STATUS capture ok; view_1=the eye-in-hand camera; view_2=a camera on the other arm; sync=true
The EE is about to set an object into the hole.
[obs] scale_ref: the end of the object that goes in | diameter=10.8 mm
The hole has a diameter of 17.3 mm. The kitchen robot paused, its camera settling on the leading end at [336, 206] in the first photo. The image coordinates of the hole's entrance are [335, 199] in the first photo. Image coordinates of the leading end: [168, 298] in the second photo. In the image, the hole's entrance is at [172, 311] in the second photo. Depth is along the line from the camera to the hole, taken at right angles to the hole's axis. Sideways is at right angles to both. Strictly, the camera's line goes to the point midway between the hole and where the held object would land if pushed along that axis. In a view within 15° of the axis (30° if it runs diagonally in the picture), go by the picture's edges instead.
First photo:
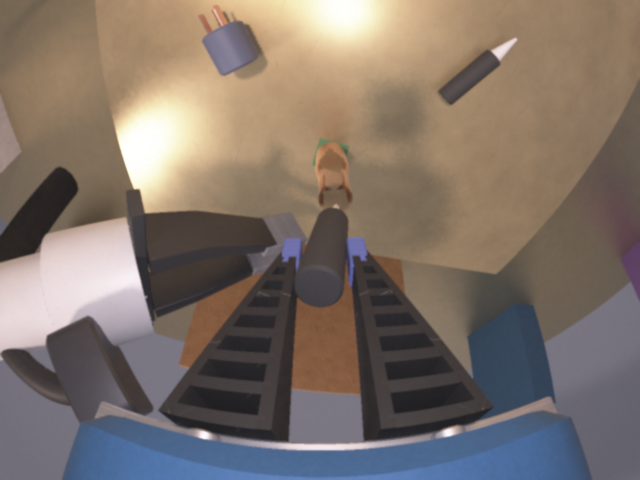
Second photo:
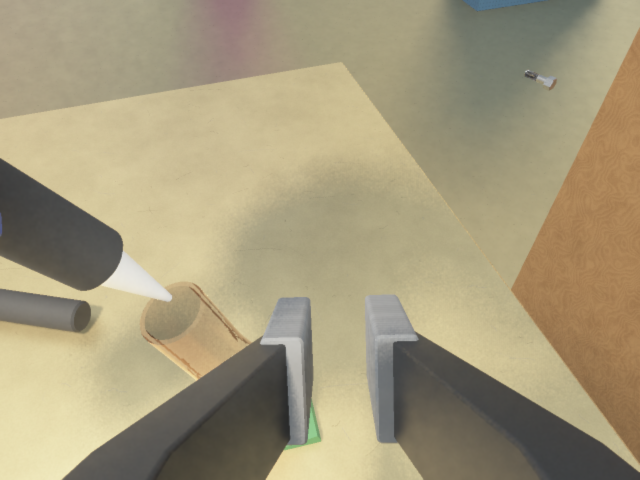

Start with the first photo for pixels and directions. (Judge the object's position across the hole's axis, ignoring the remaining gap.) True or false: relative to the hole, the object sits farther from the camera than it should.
True
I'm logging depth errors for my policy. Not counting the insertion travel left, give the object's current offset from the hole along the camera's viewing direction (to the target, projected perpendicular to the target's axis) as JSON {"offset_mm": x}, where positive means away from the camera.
{"offset_mm": 2.1}
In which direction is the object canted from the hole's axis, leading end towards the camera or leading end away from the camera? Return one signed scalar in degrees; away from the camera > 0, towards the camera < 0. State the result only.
10
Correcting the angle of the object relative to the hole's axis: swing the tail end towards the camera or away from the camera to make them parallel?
Away
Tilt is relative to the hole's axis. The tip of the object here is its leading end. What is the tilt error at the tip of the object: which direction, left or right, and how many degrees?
Right, 6°
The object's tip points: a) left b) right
b
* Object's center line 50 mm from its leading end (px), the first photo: [327, 243]
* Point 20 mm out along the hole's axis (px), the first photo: [337, 215]
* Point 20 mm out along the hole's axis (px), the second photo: [131, 273]
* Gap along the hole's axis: 5.2 mm
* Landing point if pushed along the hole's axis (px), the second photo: [178, 307]
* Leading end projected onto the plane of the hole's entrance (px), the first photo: [335, 202]
